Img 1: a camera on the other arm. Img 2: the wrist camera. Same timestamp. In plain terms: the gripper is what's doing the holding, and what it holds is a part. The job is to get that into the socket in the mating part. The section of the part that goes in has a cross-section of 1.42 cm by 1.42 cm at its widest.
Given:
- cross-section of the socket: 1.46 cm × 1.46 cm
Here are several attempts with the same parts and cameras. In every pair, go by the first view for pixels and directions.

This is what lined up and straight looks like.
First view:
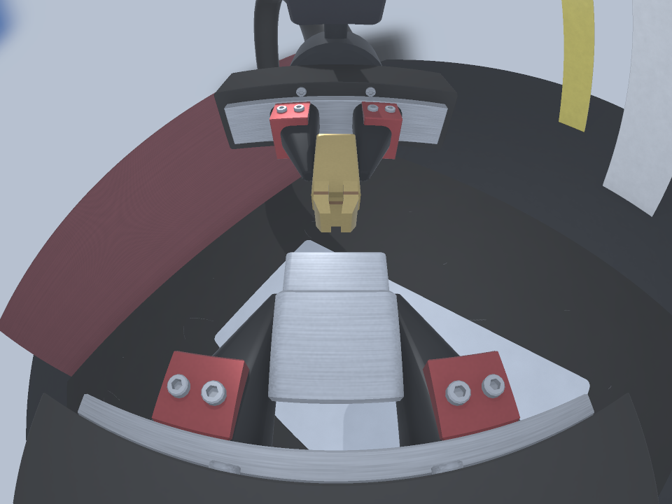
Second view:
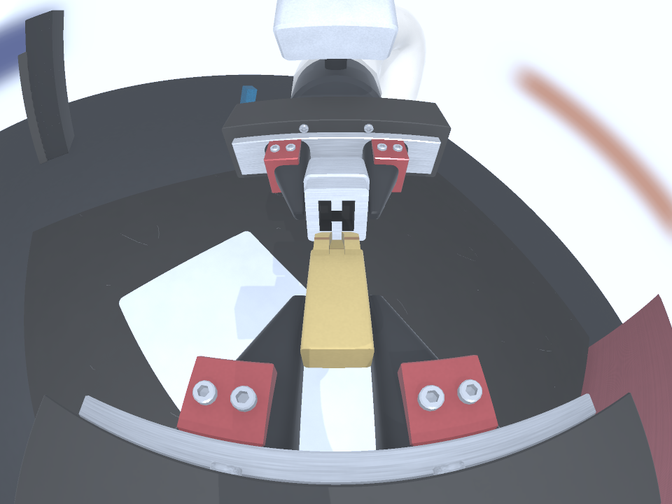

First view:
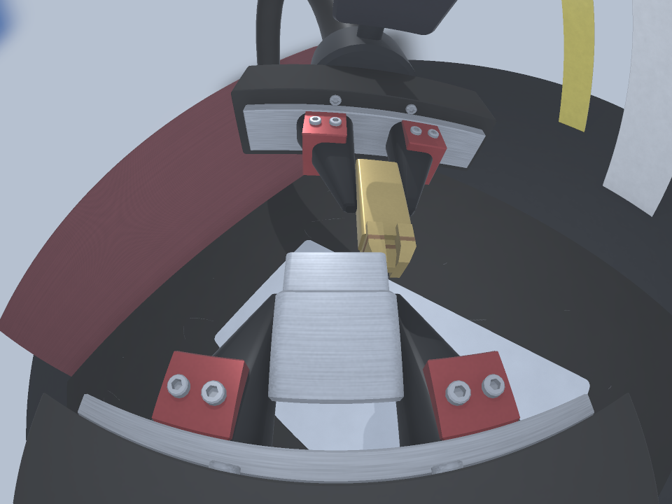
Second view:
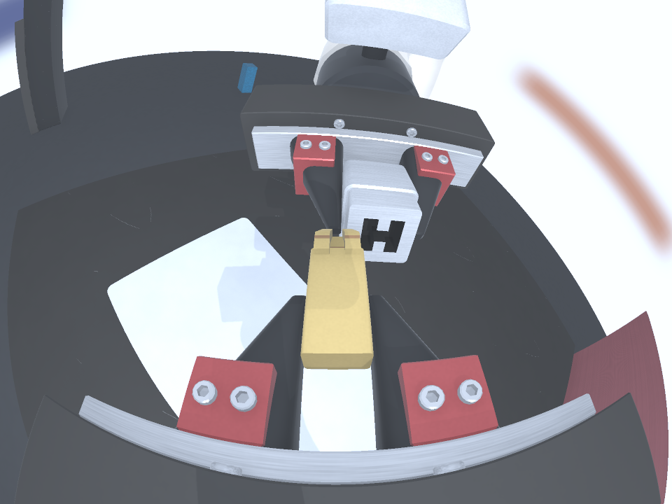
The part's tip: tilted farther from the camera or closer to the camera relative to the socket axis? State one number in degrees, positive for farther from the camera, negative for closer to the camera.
0

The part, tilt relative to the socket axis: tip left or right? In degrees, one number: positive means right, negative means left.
0

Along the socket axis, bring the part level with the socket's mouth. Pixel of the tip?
(389, 276)

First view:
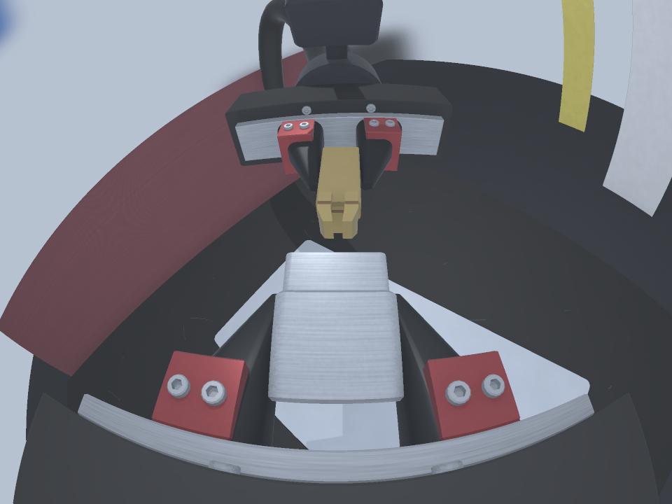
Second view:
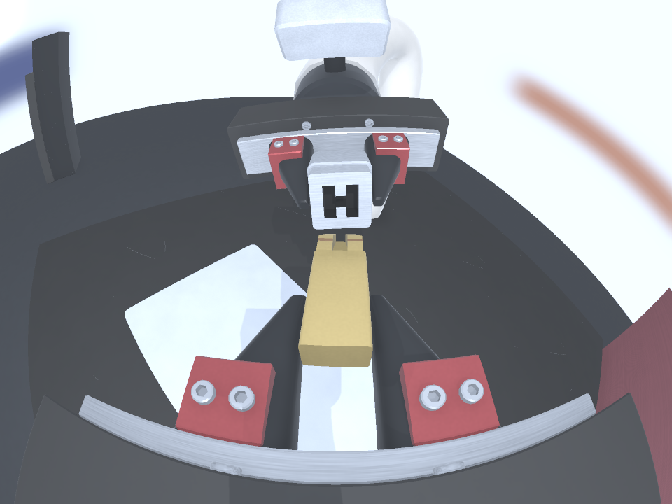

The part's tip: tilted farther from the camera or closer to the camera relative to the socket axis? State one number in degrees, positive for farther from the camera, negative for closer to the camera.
-2

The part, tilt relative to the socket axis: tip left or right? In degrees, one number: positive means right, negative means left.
-2

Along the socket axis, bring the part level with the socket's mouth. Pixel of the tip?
(338, 286)
